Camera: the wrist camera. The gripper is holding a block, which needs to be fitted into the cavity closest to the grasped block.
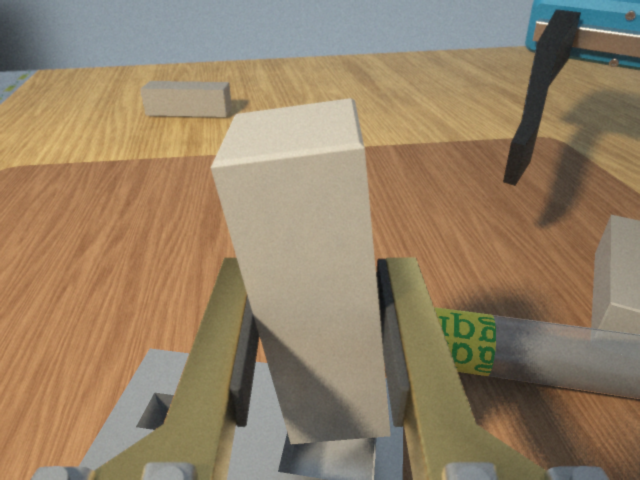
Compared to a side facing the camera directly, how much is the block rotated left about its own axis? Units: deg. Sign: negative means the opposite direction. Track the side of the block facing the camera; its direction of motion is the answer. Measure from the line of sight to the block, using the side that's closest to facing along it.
7
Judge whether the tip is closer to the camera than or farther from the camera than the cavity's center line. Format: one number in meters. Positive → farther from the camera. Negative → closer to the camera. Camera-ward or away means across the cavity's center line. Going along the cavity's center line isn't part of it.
-0.0008
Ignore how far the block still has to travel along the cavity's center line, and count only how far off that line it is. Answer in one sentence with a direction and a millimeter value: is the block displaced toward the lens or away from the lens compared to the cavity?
It is displaced 0.8 mm toward the lens.
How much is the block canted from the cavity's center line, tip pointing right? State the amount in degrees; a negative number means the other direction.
8
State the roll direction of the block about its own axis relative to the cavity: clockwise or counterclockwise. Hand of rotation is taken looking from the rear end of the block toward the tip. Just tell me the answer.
counterclockwise
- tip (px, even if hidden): x=339, y=400
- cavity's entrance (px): x=331, y=435
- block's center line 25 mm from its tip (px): x=326, y=332
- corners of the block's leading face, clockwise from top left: x=298, y=370, x=377, y=362, x=387, y=435, x=294, y=443
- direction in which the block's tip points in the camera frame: [0.14, 0.83, 0.55]
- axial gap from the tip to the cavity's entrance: 0.0173 m
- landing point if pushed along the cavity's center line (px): x=337, y=438
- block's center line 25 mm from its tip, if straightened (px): x=341, y=332
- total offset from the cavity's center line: 0.0019 m
